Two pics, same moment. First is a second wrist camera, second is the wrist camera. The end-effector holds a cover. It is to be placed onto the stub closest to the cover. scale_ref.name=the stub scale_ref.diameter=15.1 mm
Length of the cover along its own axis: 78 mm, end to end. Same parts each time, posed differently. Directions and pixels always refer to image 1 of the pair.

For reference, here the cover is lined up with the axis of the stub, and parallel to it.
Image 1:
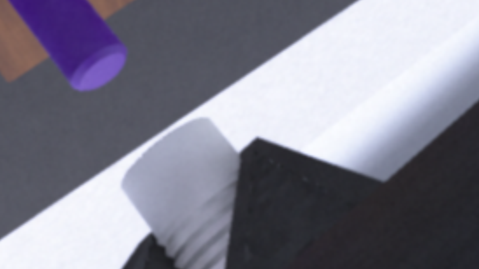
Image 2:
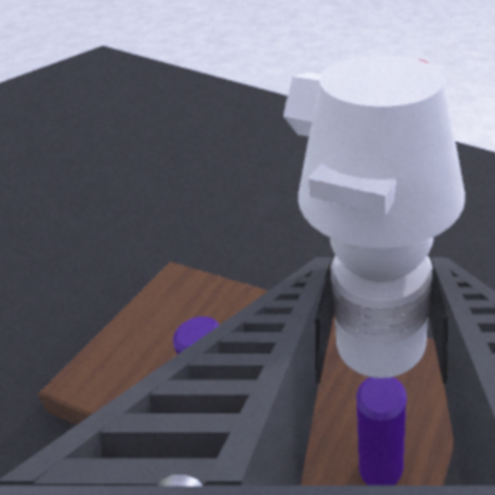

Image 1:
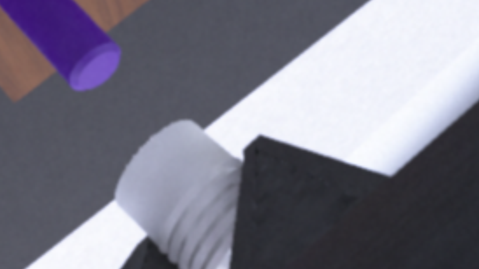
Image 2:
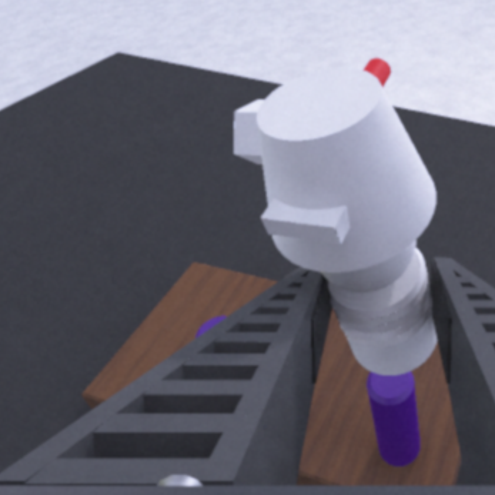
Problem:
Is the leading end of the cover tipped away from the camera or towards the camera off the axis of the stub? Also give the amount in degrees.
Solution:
Away, 4°
